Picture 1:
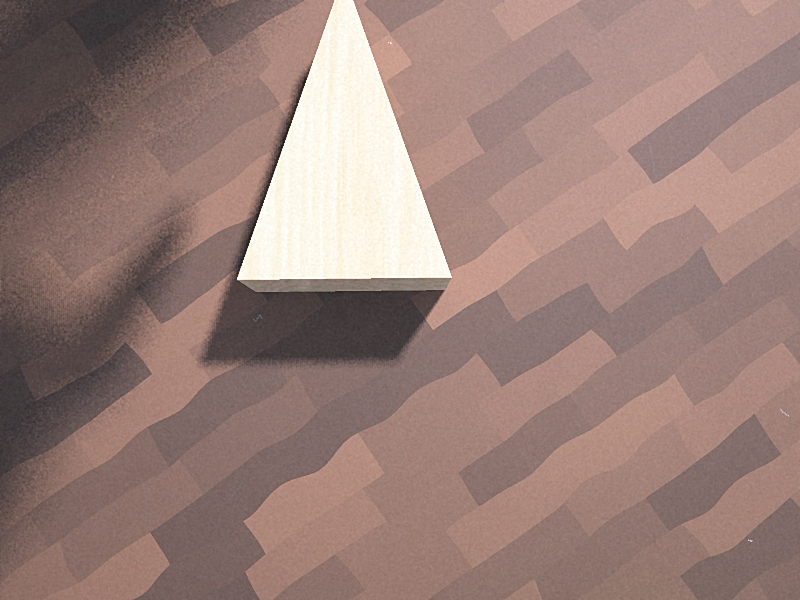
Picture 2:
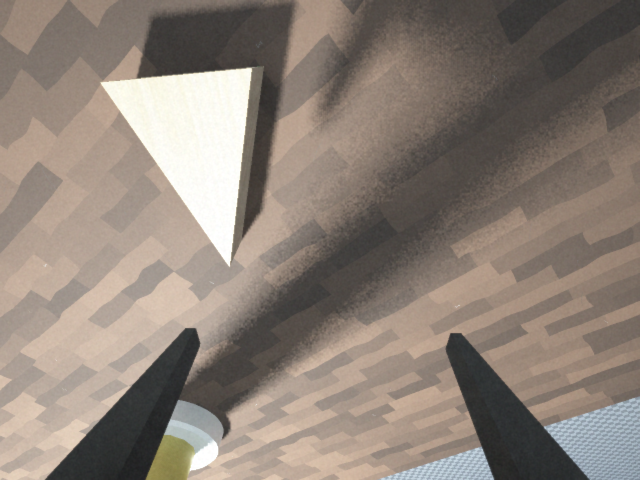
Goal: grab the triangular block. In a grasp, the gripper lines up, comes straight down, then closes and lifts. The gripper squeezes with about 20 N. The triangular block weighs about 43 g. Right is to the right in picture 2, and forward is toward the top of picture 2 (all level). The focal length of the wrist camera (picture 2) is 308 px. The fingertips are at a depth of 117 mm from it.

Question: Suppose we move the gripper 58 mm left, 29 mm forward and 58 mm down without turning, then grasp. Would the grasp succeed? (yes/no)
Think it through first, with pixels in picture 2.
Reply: Open fingertips: (111, 203) and (302, 206)
Their height above the table: 20 mm
Way in: clear.
The fingers overlap it by 6 mm from their tips.
Width at the pads: 25 mm
Once gripped, the pads press on it about 20° from head-on.
Weight: about 43 g
Center of mass: (207, 146), 27 mm horizontally from the middle of where it's gripped
The pads can hold that.
Answer: yes
